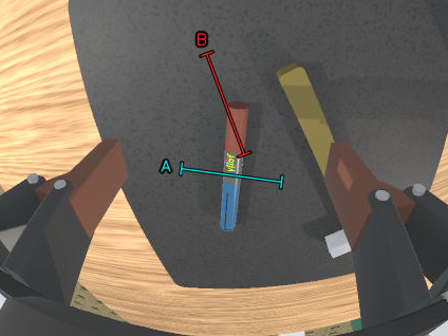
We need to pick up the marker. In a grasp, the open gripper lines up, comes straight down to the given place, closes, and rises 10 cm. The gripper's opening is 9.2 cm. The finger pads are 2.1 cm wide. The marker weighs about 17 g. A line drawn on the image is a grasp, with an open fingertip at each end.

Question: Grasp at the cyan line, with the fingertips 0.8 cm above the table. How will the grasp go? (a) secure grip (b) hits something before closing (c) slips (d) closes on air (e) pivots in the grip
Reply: a
